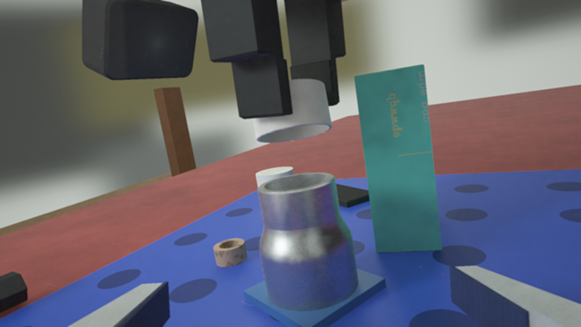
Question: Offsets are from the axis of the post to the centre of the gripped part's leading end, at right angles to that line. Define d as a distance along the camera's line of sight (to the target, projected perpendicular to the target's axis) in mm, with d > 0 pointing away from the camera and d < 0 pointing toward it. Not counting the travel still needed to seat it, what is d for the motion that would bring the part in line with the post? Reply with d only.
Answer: -26.3
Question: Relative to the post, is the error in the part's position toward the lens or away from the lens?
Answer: Away from the lens
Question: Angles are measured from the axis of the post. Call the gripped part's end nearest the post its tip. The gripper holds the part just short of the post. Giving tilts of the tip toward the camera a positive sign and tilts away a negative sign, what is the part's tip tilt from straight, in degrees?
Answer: +15.0°
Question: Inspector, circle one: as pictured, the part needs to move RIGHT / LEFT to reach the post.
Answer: Left
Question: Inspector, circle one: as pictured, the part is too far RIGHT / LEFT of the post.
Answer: Right
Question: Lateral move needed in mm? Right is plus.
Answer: -2.4 mm
